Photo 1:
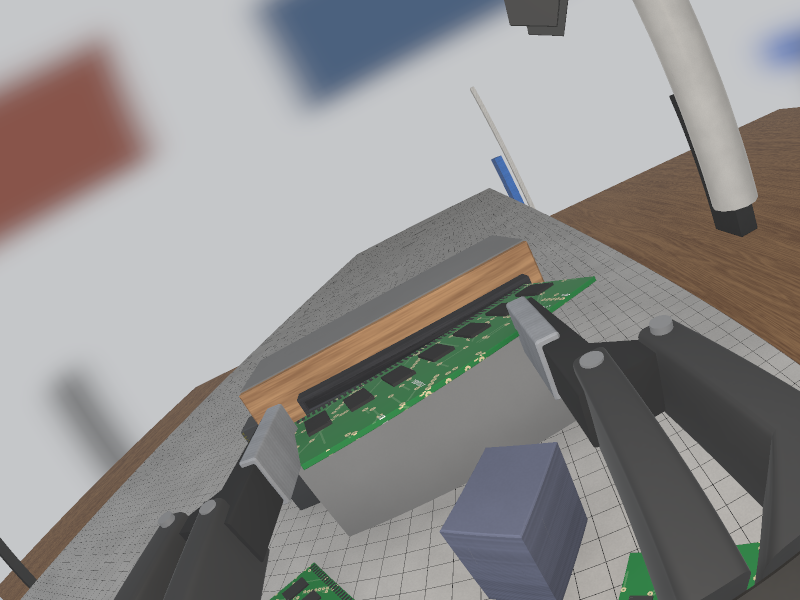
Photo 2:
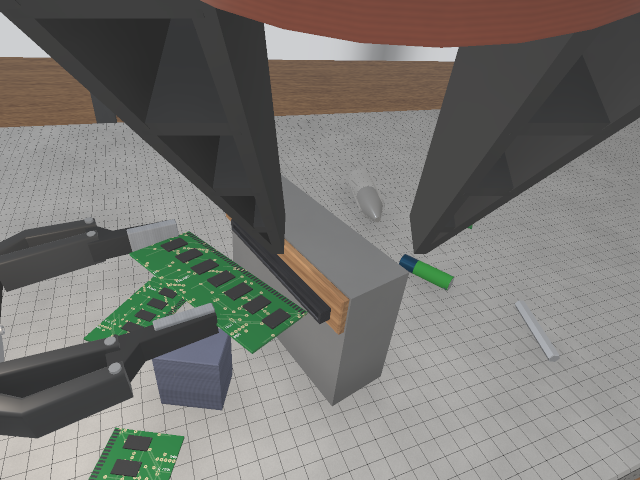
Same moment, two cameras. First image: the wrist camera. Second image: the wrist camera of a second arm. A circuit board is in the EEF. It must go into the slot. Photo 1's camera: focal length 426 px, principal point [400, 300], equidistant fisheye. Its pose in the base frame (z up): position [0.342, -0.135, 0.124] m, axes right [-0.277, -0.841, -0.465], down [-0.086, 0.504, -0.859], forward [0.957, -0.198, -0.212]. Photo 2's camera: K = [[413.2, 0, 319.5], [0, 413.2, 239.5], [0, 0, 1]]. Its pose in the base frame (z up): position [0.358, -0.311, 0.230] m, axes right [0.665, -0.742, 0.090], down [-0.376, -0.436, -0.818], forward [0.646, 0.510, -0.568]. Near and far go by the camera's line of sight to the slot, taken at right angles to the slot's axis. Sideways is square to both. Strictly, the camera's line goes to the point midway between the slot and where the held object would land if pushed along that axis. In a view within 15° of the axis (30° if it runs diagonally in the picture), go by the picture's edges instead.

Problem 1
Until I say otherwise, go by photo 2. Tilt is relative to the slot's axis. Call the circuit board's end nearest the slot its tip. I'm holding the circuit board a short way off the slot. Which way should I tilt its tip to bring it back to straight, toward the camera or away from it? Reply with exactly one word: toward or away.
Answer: toward
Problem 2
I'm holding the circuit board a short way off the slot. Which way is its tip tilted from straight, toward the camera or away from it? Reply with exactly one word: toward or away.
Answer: away
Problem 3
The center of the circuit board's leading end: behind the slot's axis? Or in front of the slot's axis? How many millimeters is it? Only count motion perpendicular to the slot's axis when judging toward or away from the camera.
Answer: 3.7 mm in front
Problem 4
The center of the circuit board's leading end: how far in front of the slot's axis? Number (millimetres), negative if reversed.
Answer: 3.7
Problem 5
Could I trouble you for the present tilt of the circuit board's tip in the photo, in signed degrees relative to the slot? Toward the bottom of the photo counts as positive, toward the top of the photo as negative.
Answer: -7°
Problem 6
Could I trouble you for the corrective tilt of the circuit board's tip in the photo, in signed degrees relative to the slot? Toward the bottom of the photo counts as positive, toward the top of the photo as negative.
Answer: +7°
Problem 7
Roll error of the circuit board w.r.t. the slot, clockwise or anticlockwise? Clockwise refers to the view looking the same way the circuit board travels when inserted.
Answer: clockwise
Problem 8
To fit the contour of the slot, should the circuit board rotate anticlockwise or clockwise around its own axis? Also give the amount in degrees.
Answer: 2° anticlockwise
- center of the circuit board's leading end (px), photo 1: [418, 351]
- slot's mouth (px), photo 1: [417, 348]
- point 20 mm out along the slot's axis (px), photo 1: [425, 365]
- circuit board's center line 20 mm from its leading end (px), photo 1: [440, 357]
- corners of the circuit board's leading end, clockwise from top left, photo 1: [299, 419], [518, 287], [520, 291], [301, 423]
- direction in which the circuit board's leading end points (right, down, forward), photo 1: [-0.29, 0.03, 0.96]
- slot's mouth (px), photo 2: [269, 265]
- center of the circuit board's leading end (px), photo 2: [243, 268]
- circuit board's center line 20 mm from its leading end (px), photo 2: [216, 282]
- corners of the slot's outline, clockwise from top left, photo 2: [233, 224], [317, 313], [316, 317], [233, 228]
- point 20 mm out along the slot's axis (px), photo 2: [240, 275]
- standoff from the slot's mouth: 18.5 mm
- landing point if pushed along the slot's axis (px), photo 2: [270, 259]
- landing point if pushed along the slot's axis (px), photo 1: [412, 337]
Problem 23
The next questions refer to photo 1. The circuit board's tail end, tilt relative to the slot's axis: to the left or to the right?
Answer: right
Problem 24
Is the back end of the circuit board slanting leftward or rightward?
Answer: It slants rightward.
